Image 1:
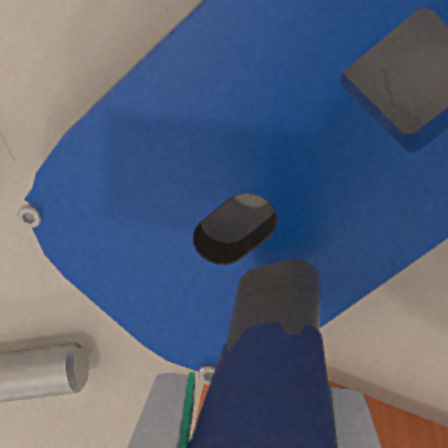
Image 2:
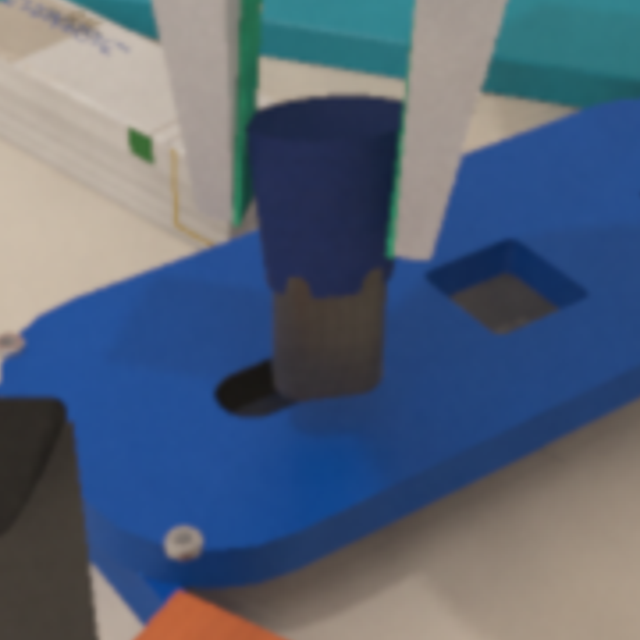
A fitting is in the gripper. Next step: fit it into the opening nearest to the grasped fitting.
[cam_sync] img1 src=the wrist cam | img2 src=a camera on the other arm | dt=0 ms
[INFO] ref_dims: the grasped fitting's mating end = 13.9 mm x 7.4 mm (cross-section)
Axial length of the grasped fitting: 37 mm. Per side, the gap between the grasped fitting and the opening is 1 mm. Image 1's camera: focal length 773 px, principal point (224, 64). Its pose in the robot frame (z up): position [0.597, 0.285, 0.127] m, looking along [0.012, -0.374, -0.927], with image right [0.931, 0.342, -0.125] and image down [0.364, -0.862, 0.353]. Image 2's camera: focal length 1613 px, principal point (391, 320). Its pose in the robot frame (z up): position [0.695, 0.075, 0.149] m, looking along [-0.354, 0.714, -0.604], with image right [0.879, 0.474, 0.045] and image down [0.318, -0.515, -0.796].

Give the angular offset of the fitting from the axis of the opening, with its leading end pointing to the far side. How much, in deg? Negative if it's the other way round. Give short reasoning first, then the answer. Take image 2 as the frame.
If it were straight, the fitting would be seen about 51° from end-on
It's seen about 52° from end-on
Its tail end leans 52 - 51 = 1° to the far side, so its leading end points to the near side
Answer: -1

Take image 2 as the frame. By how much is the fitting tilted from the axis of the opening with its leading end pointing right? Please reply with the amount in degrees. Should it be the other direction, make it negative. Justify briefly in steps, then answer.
Leading end at (328, 380)
30 mm back along its center line: (331, 172)
If it were straight, that would be at (334, 175)
The difference has a component of 2.3 px left
At about 8.84 px/mm, that's 2.3 / 8.84 = 0.3 mm
Its tail end leans asin(0.3 / 30) = 1° that way, so its leading end points right
Answer: 1

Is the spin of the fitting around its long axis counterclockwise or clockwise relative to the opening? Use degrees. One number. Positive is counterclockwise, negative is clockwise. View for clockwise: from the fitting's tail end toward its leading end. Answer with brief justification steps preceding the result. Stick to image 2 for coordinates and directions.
Across its leading end, its midline runs from (276, 386) to (379, 374)
Matched to the opening, that would run from (284, 399) to (370, 362)
So it's rolled about 24° clockwise
Answer: -24

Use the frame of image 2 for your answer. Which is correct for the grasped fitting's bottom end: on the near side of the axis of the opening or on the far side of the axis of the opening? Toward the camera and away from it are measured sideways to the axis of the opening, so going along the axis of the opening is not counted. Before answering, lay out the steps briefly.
Image 2: leading end at (328, 380), opening at (273, 384)
Image 1: leading end at (279, 282), opening at (234, 230)
Let g be the gap along the axis, d the offset away from image 2's camera, and s the offset to the right in image 2
s ≈ 7.0 mm
In image 2 it looks 0.5 mm out along the axis: 0.77 g + 0.64 d - 0.01 s = 0.5
In image 1 it looks 6.6 mm out along the axis: 0.55 g - 0.78 d - 0.28 s = 6.6
Solving: g = 6.2 mm, d = -6.6 mm
Answer: near side

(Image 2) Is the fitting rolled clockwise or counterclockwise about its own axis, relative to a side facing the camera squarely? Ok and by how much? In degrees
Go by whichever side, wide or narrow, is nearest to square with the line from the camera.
counterclockwise, 12°

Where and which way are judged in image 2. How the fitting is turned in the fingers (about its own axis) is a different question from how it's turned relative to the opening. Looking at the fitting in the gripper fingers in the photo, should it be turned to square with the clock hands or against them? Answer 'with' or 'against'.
with

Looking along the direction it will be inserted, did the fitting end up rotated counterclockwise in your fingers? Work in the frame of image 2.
Yes

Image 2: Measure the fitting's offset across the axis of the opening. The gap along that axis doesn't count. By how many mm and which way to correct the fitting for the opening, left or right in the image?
7.0 mm left

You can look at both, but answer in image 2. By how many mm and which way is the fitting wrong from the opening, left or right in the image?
7.0 mm right
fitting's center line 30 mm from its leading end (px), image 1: (262, 424)
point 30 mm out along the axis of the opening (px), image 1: (208, 355)
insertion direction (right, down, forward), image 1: [0.13, -0.35, 0.93]
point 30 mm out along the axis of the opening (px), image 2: (273, 188)
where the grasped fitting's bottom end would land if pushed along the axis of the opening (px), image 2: (327, 418)
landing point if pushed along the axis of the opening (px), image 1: (281, 259)

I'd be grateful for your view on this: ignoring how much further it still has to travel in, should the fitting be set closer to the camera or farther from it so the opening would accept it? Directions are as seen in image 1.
closer

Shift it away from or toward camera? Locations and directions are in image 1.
Toward
